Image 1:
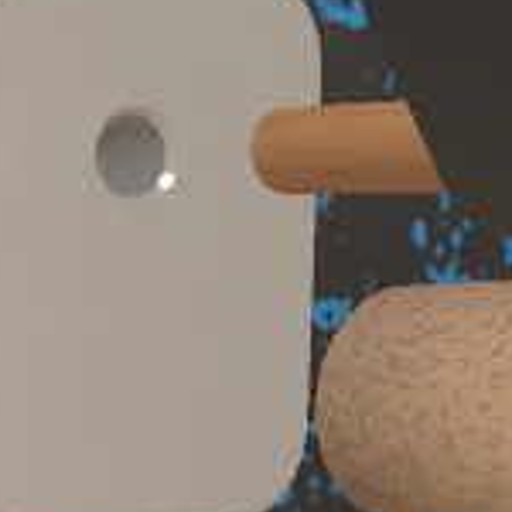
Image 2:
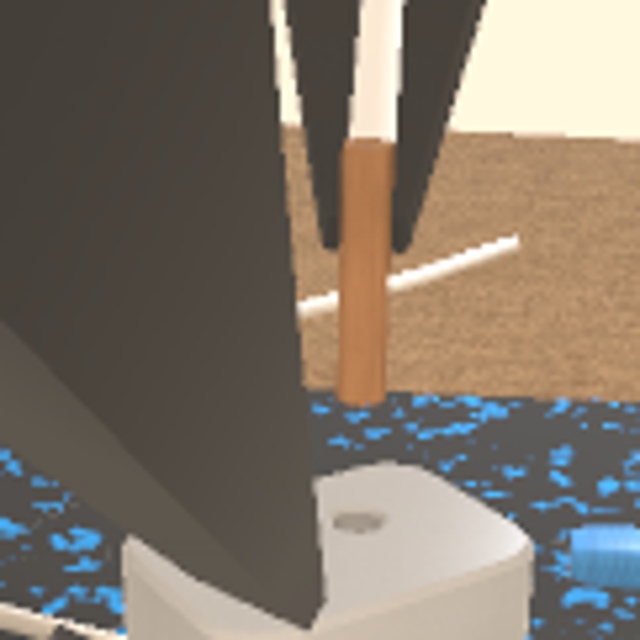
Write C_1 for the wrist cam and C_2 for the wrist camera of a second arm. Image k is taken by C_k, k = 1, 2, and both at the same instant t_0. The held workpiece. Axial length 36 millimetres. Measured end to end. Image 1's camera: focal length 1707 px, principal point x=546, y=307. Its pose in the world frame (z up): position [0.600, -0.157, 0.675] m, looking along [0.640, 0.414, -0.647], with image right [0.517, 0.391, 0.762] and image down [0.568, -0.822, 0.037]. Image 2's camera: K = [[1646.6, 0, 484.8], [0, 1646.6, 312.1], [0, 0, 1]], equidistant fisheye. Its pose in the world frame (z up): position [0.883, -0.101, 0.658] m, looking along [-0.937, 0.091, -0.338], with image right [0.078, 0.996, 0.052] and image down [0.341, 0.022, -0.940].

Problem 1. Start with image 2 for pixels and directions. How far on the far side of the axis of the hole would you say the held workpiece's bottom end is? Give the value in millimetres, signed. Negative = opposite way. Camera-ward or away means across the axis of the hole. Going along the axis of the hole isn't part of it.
-0.1
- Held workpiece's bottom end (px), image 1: x=284, y=151
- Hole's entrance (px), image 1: x=137, y=155
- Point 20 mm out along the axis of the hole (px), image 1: x=287, y=150
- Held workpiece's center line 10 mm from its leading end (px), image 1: x=370, y=148
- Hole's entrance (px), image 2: x=357, y=519
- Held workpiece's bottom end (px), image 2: x=361, y=396
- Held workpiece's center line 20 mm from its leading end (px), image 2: x=365, y=260
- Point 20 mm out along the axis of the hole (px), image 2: x=360, y=391
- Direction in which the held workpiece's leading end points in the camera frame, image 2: [-0.05, 0.94, 0.34]
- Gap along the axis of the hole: 19.4 mm
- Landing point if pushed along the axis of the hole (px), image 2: x=358, y=519
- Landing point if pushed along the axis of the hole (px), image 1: x=139, y=156
